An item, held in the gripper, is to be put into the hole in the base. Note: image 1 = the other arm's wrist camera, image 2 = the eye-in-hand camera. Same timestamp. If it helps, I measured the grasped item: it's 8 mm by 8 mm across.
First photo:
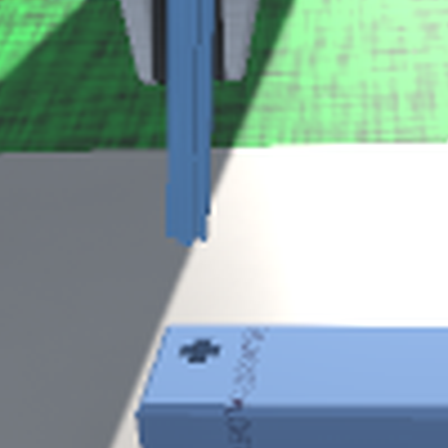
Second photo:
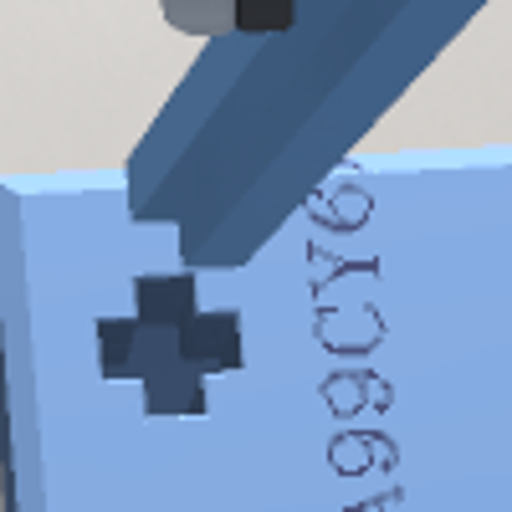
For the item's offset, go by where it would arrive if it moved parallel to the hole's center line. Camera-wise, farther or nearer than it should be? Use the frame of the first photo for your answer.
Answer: Farther
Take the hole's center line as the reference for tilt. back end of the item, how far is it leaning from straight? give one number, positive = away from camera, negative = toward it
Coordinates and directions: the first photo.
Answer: -2°
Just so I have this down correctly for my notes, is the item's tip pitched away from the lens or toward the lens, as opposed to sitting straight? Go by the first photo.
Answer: Away
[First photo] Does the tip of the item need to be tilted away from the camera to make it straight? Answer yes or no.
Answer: no
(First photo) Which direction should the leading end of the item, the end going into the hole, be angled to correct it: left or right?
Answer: right
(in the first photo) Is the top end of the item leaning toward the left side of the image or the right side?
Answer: Right side
